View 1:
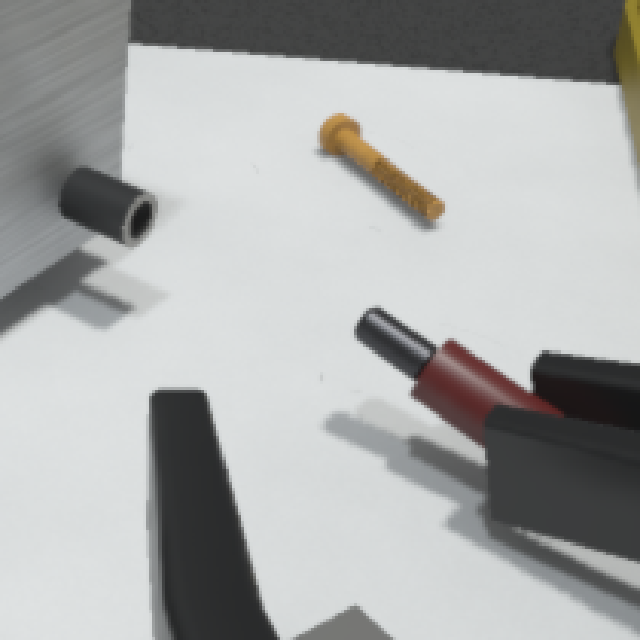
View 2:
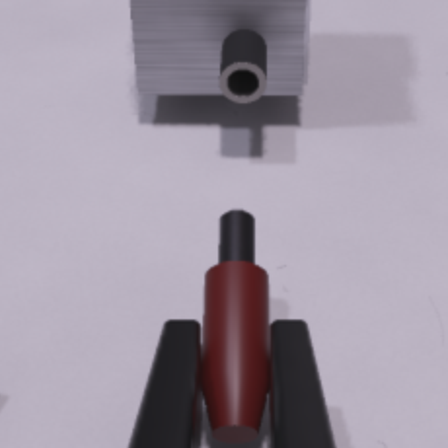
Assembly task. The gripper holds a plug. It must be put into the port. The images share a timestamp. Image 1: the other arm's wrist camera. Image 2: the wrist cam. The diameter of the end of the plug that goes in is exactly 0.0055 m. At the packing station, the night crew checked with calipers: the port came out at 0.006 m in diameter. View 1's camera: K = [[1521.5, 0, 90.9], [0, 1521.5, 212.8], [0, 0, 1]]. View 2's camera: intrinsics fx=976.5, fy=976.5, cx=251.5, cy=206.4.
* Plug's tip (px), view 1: [361, 319]
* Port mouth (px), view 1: [140, 220]
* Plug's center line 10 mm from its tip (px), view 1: [424, 362]
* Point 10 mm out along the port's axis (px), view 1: [197, 244]
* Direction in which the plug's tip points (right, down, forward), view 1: [-0.76, -0.55, 0.35]
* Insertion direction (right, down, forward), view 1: [-0.79, -0.34, 0.51]
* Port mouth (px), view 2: [242, 82]
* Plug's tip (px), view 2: [237, 216]
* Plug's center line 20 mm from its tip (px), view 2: [236, 333]
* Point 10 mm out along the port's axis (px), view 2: [241, 113]
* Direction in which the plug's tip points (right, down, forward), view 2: [0.00, -0.81, 0.58]
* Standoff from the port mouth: 0.037 m
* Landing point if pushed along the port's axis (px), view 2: [242, 85]
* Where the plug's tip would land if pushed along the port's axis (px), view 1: [140, 223]

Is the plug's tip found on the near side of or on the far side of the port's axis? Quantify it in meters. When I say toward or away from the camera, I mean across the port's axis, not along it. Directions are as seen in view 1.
0.000 m

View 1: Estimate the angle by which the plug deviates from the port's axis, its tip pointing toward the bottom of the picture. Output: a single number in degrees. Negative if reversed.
-12

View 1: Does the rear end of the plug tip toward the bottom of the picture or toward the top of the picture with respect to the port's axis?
Down

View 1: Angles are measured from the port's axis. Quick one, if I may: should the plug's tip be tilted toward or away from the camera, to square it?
Away

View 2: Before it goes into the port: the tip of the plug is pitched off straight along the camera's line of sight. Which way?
Toward the lens

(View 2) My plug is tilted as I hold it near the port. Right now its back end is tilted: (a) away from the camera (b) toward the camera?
a
